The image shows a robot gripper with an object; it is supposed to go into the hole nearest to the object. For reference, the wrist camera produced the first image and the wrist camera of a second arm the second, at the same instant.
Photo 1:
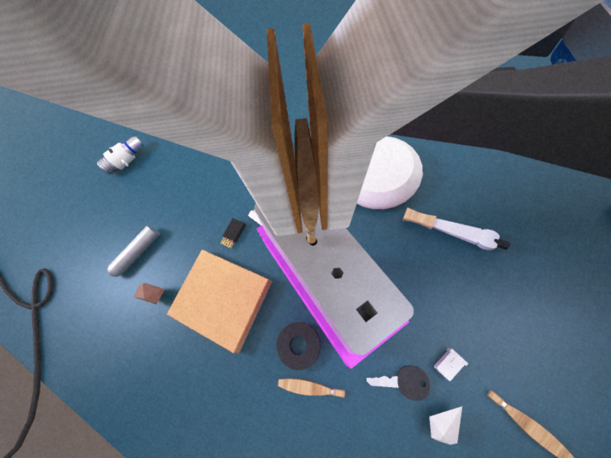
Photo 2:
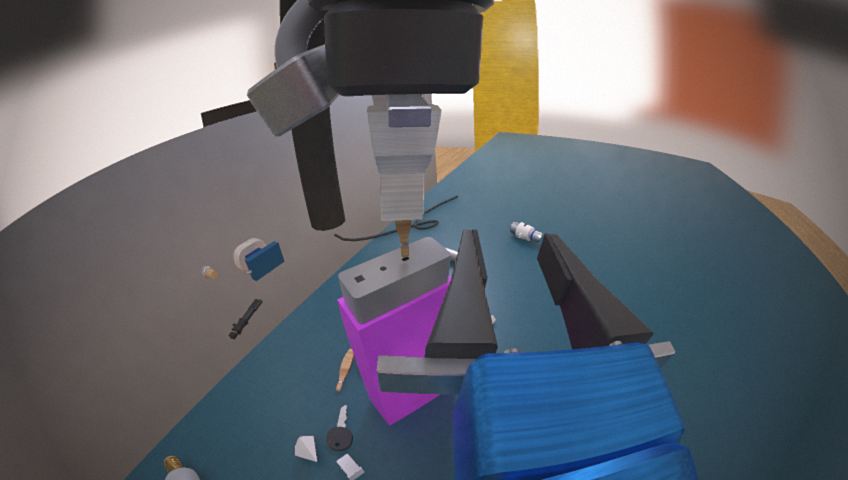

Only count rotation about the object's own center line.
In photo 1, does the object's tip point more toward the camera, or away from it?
Away
